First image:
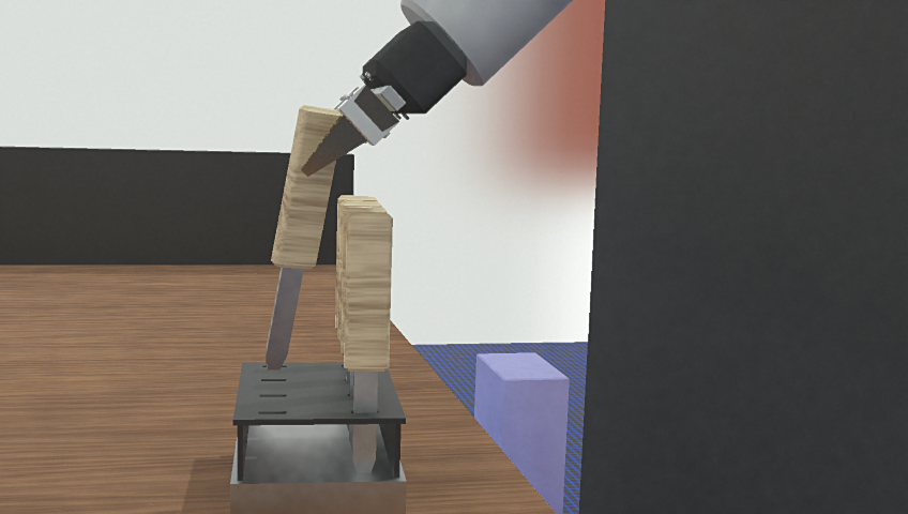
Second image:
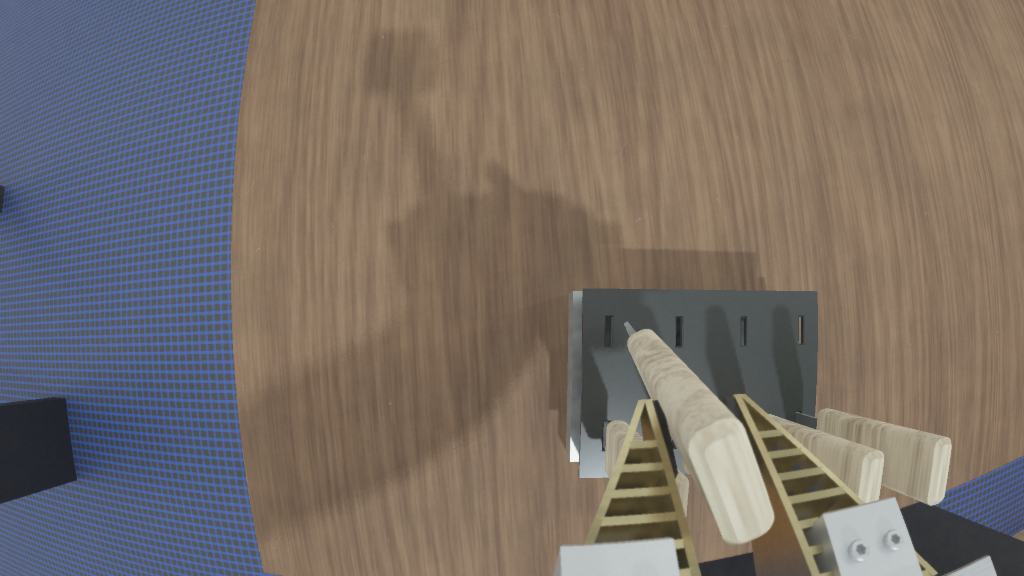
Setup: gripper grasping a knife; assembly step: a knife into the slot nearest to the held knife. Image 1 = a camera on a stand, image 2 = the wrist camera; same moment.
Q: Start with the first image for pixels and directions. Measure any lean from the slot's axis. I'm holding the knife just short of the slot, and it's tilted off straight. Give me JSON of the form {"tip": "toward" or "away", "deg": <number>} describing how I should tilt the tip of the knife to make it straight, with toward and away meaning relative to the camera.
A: {"tip": "toward", "deg": 5}
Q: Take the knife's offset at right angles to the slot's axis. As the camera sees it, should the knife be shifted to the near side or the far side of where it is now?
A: the near side
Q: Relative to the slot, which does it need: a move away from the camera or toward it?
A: toward
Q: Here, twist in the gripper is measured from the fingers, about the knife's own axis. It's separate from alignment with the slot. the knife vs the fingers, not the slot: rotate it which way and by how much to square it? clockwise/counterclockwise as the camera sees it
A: clockwise, 26°
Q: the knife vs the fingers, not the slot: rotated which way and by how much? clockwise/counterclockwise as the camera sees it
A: counterclockwise, 26°
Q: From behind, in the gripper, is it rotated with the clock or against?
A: against
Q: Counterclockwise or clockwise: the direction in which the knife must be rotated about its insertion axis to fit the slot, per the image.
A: clockwise
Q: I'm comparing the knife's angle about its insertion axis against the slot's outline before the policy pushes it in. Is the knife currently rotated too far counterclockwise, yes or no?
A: Yes.
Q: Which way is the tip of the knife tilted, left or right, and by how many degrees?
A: Left, 9 degrees
